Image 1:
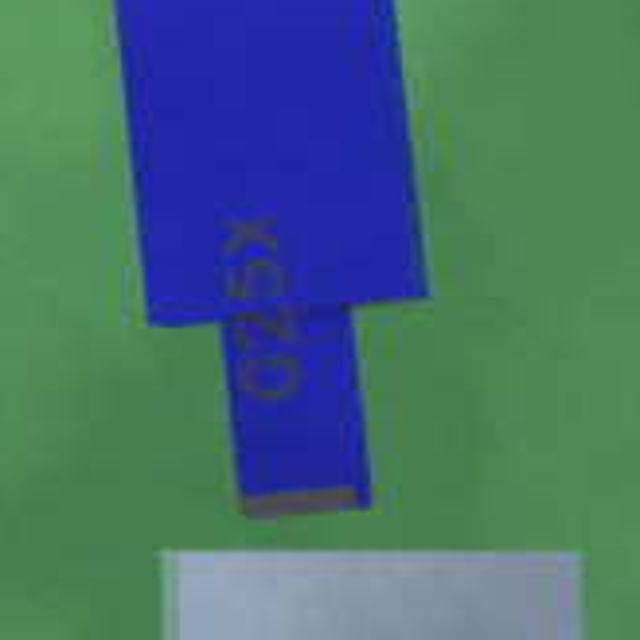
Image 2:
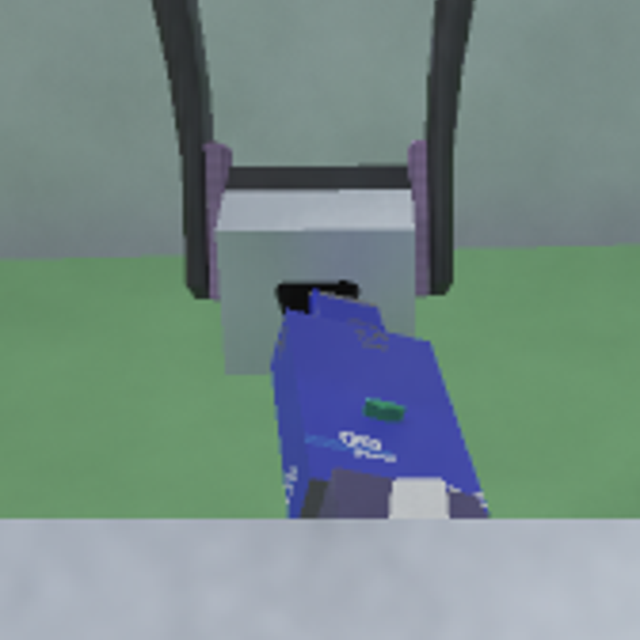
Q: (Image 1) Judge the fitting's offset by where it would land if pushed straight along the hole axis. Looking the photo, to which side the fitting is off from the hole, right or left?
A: Left
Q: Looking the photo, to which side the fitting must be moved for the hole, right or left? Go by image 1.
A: Right
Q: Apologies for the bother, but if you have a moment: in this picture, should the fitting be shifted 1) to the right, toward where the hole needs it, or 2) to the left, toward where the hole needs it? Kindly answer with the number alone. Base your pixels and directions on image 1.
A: 1
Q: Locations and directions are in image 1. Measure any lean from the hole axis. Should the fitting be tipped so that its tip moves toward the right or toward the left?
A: Its tip should move toward the left.
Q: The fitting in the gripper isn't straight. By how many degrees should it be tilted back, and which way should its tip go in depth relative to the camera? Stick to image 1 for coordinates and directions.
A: 2.6°, tip toward the camera
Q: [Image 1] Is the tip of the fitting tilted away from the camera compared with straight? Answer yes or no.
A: yes
